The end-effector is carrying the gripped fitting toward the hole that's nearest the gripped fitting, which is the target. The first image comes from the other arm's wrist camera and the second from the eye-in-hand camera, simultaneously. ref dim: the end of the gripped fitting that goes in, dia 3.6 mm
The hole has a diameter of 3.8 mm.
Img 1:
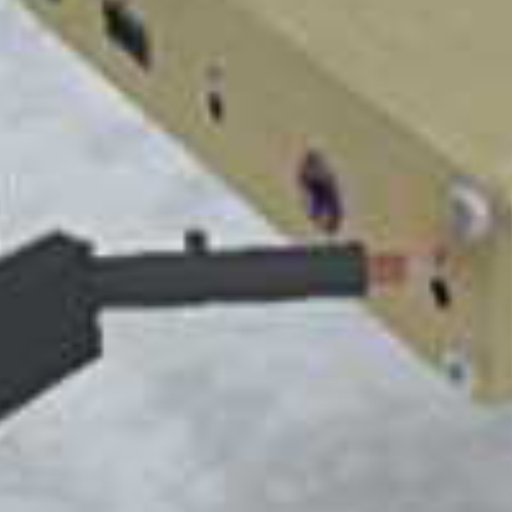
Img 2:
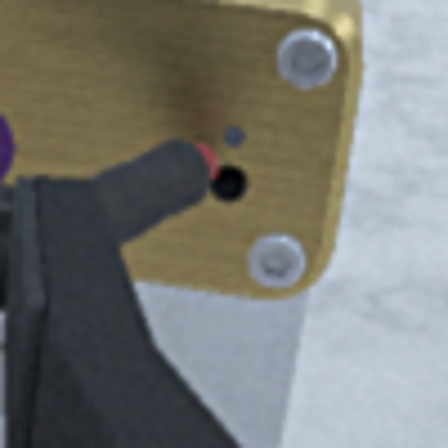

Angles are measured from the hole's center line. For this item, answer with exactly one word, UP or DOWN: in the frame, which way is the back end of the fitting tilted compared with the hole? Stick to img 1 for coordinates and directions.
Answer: UP
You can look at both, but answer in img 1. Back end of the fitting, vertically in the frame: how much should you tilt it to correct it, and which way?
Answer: 15.4°, down
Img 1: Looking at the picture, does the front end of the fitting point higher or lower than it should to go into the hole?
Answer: lower
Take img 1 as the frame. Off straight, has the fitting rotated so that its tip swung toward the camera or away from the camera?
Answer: Toward the camera
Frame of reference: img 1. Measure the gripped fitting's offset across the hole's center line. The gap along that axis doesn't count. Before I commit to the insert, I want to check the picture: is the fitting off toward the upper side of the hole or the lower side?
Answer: It's off toward the upper side in the picture.
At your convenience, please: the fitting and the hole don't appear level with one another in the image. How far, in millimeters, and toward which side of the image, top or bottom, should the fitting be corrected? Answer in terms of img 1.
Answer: Toward the bottom, 3.9 mm
